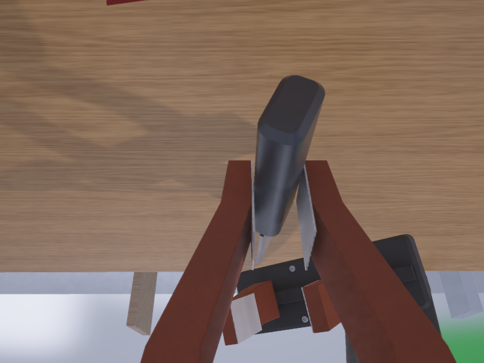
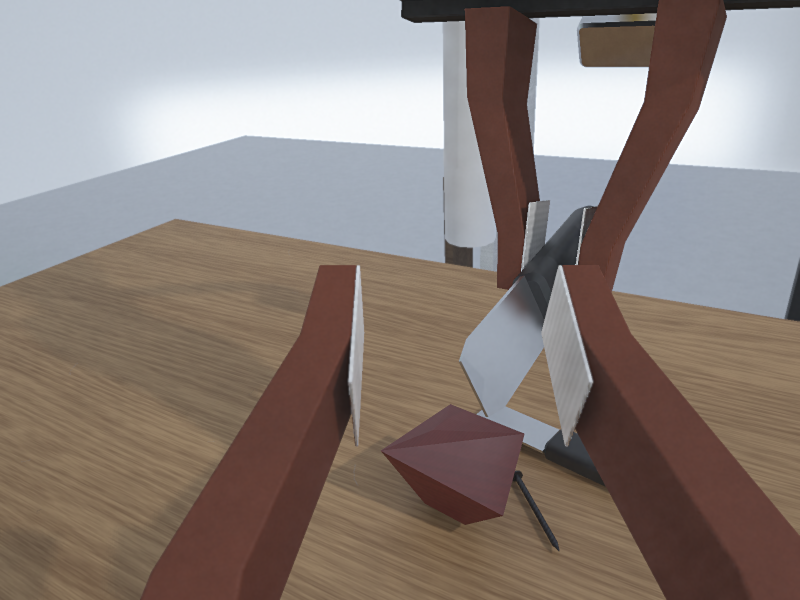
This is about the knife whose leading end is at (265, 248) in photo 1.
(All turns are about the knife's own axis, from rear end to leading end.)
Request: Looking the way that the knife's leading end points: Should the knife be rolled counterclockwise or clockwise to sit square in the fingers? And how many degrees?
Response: 25° counterclockwise
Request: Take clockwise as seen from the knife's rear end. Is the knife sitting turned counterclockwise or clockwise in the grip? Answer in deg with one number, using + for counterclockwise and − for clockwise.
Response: -25
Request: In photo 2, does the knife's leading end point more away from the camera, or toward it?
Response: Toward
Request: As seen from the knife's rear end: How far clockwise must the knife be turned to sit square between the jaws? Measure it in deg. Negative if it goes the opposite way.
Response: -25
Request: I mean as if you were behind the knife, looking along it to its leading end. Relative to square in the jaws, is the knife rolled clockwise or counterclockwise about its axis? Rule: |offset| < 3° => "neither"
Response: Clockwise
